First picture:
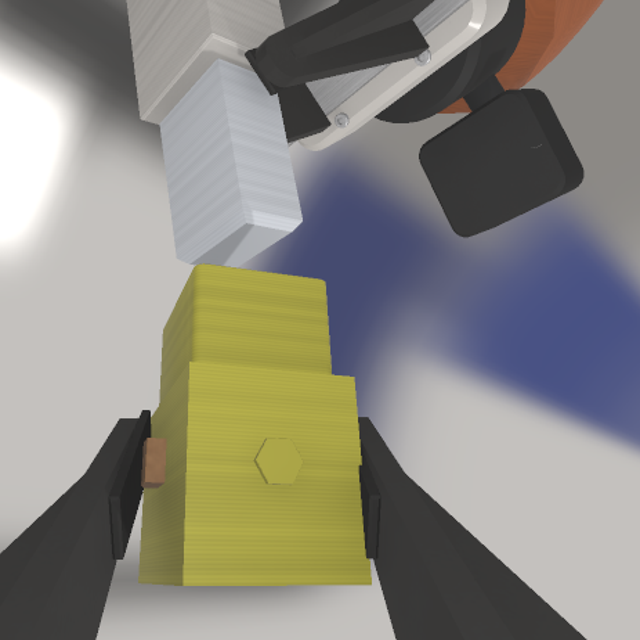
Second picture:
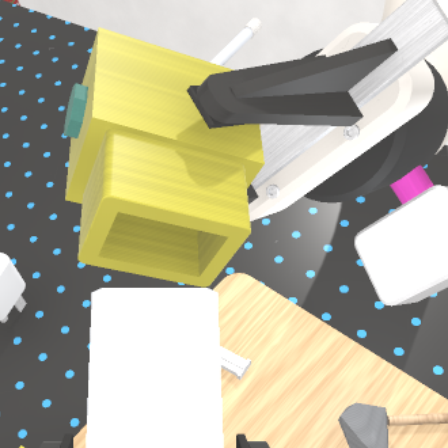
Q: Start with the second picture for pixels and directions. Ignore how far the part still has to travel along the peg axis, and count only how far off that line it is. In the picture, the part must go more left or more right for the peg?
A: More left

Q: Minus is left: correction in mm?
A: -2 mm

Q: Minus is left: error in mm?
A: 2 mm

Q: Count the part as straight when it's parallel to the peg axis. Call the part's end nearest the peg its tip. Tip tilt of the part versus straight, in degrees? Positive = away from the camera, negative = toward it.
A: -10.1°

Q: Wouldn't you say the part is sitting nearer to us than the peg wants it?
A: No

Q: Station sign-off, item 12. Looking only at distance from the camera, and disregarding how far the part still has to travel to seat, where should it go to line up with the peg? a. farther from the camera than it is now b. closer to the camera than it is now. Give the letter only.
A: b
